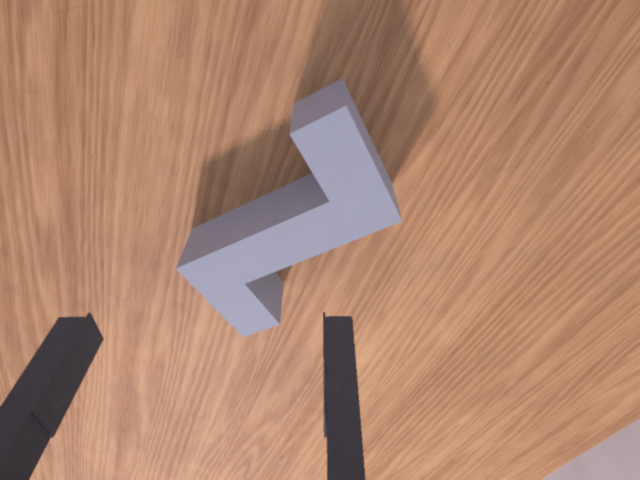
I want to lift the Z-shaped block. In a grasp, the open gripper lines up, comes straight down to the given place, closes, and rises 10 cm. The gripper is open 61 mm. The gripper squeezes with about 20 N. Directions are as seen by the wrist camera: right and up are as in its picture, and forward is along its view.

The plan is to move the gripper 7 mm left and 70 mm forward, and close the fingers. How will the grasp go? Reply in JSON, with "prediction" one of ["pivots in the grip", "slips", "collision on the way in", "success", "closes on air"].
{"prediction": "success"}

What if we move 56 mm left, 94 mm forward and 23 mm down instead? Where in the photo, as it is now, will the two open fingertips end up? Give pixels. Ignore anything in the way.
(87, 333) and (209, 333)

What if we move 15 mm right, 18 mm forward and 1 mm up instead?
(176, 311) and (370, 311)

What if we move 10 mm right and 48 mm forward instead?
(188, 300) and (346, 299)

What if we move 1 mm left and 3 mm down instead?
(92, 337) and (317, 337)

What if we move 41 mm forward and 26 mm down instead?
(157, 371) and (322, 371)

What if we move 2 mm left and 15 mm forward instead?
(116, 315) and (315, 315)

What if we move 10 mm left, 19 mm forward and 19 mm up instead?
(98, 252) and (291, 251)

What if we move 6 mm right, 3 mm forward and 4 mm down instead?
(126, 338) and (346, 337)
